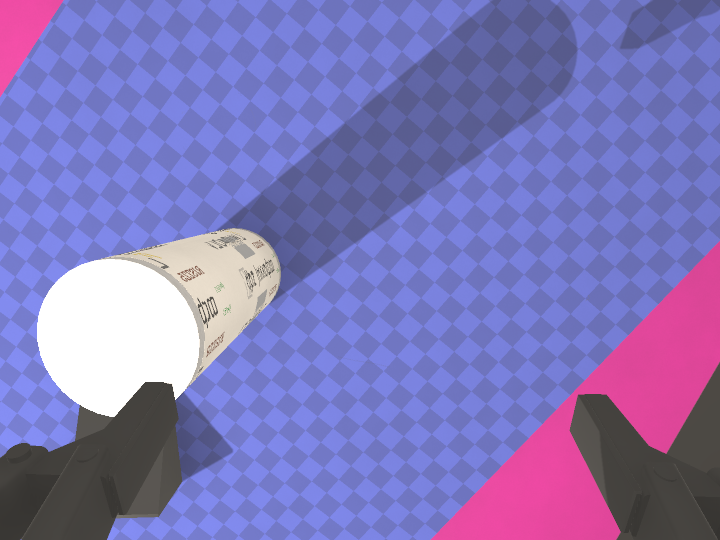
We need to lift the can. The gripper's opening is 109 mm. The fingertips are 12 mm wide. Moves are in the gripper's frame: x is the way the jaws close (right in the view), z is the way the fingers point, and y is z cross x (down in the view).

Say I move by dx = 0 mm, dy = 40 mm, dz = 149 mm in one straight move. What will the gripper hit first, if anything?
The can

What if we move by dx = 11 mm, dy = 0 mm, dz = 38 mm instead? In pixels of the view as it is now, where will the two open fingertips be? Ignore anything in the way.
(248, 330) and (564, 338)

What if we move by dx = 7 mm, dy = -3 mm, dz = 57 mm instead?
(250, 298) and (537, 304)

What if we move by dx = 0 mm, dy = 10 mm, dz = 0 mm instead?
(181, 428) and (566, 440)
